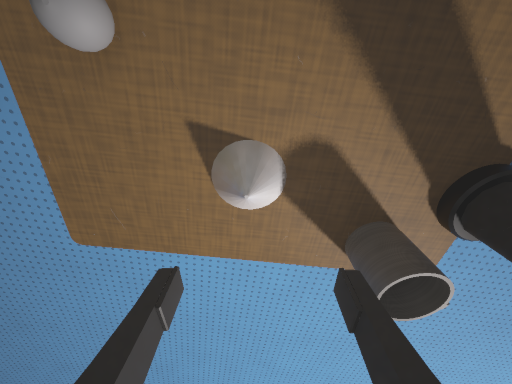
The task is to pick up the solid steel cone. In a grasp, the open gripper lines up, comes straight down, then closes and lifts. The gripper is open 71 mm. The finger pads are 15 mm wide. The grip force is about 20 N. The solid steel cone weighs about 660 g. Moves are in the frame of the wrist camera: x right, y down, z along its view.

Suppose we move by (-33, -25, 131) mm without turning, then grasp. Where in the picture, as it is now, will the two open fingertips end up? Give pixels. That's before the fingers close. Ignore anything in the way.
(195, 204) and (259, 204)

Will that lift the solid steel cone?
No.
